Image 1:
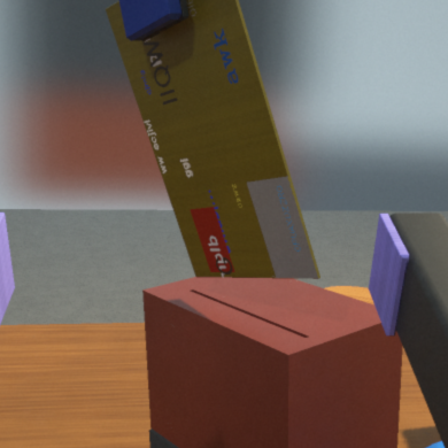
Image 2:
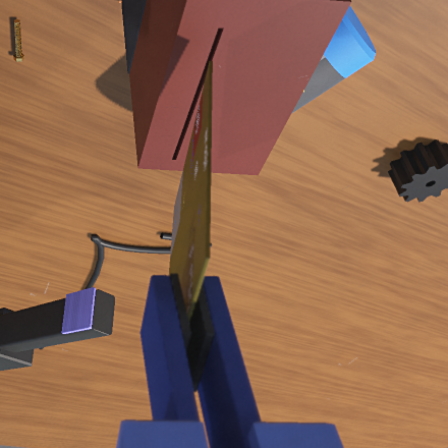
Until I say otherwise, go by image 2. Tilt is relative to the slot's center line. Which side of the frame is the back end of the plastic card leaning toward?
Left

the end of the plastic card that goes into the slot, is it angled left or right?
right

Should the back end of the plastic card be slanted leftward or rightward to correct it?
It should be slanted rightward.

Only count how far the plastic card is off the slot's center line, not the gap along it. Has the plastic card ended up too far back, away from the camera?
Yes

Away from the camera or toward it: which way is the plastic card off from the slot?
away

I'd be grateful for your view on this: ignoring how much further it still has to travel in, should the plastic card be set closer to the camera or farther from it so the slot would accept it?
closer

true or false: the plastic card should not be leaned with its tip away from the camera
true

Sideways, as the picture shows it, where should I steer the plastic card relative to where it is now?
Further right

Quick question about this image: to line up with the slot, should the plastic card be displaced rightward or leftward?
It should be displaced rightward.

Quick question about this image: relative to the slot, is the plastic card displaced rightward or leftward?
It's displaced leftward.

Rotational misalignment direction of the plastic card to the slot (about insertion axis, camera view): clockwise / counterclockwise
counterclockwise

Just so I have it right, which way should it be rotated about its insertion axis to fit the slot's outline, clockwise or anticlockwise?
Clockwise

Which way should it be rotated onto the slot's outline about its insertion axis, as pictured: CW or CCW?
CW
